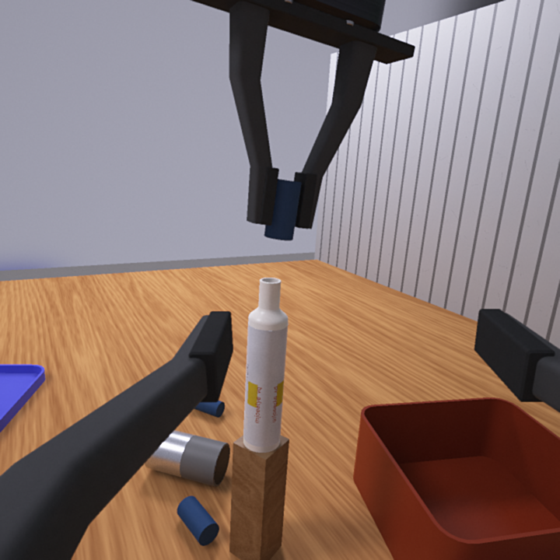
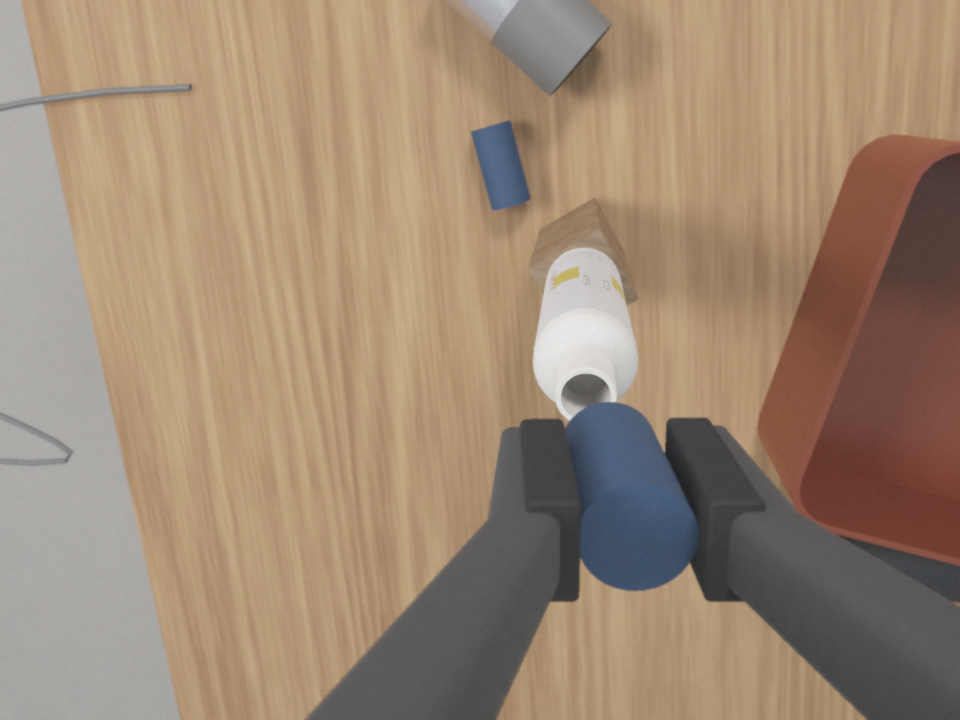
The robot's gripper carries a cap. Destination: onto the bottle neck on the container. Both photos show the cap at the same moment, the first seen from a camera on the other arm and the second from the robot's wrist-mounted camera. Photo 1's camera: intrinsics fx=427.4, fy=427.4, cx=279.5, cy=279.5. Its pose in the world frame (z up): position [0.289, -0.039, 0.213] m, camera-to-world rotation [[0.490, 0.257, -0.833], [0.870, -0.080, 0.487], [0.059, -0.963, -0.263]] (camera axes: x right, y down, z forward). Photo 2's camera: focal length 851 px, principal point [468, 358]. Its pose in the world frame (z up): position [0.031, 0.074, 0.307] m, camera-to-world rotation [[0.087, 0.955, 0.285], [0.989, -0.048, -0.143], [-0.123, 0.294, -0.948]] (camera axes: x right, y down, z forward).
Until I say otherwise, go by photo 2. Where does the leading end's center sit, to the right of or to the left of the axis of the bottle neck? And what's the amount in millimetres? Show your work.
Leading end at [607, 446], bottle neck at [586, 397]
Gap along the axis ≈ 23.8 mm
Pushed straight on, it lands at [603, 397]
Its miss has a component of 17.5 px right
Scale that way ≈ 5.22 px/mm
Offset = 17.5 / 5.22 = 3.4 mm
=> right, 3.4 mm
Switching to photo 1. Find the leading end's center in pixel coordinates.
[278, 238]
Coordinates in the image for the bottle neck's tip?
[270, 280]
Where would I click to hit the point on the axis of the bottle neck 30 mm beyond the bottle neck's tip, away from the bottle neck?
[273, 226]
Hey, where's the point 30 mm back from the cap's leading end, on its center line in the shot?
[286, 182]
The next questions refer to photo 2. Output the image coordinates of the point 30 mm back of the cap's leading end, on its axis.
[636, 534]
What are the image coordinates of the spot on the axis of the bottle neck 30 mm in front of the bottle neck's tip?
[587, 460]
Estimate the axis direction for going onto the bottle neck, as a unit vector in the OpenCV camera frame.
[0.12, -0.29, 0.95]
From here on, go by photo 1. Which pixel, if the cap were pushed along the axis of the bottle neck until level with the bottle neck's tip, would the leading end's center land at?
[275, 279]
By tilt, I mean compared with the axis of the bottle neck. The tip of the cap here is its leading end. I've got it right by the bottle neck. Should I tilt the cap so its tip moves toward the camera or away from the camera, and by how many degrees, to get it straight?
Tip away from the camera, 2°
